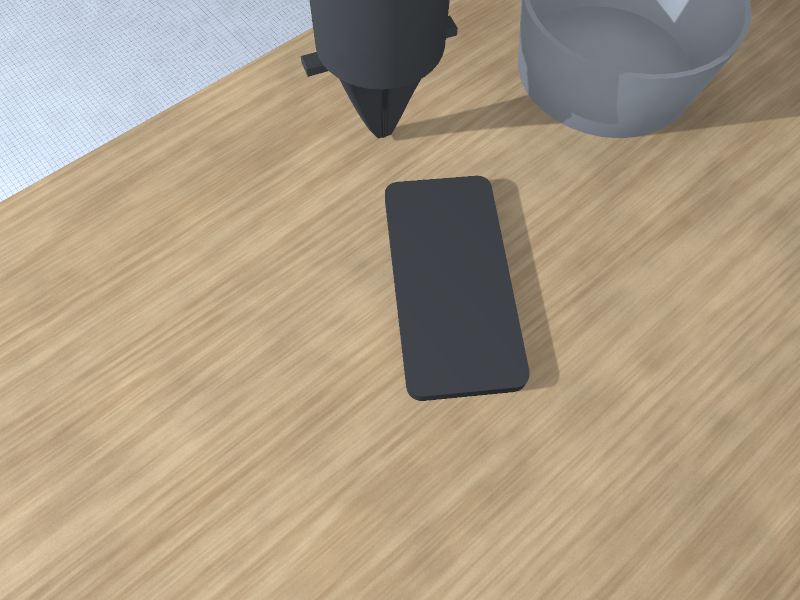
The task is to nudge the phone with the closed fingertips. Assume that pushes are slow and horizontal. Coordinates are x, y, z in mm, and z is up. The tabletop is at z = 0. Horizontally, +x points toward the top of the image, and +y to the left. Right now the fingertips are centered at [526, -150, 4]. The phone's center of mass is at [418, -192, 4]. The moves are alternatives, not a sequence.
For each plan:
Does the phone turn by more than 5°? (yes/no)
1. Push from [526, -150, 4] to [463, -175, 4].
no
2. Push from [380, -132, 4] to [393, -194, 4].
yes
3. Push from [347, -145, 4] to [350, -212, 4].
yes
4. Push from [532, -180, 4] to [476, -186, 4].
no
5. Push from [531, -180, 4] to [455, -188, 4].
no
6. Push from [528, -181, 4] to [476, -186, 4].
no
